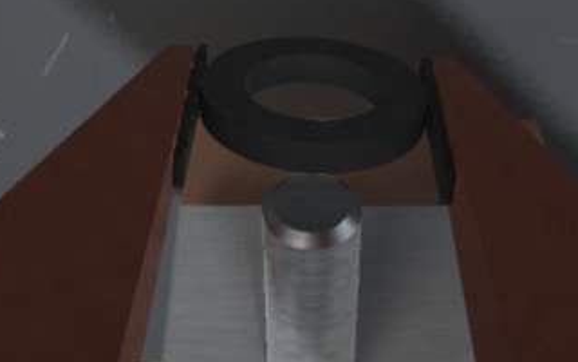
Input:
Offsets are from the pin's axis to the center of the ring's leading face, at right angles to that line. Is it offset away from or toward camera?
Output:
Toward
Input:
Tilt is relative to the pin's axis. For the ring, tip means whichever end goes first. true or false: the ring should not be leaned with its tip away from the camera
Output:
false
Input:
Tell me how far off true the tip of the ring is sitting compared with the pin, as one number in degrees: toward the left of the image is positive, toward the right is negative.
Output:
4°
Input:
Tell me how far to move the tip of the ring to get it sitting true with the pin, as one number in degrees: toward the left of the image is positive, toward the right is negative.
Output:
-4°
